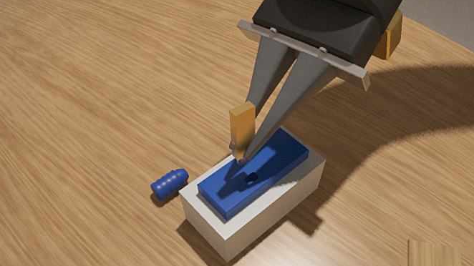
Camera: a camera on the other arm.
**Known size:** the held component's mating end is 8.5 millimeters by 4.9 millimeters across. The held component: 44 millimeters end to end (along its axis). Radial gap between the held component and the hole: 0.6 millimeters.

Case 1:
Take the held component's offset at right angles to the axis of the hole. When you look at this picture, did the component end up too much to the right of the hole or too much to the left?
left
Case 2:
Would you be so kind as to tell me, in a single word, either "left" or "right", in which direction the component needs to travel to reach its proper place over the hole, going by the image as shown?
right
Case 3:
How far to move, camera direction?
4 mm toward the camera.
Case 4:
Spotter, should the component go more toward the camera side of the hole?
Yes
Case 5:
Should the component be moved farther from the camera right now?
No
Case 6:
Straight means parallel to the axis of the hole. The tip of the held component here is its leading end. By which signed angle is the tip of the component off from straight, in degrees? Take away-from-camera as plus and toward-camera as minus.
-2°
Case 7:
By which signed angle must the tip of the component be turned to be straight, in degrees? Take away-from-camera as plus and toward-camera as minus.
+2°
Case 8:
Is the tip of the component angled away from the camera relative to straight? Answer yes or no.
no
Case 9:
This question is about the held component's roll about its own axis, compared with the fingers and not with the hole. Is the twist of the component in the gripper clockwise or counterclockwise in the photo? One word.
clockwise
